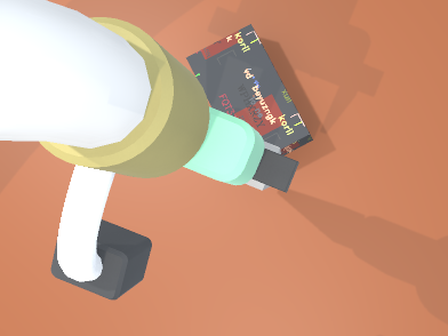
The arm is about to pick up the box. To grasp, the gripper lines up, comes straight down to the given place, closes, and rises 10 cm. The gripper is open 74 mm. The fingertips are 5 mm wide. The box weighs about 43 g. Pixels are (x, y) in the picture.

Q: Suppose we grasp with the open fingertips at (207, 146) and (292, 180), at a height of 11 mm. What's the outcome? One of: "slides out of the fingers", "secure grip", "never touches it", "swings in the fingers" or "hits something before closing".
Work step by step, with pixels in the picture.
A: Way in: clear.
The fingers overlap it by 19 mm from their tips.
They meet a corner or a slope.
That's too steep for friction to hold.
Answer: slides out of the fingers
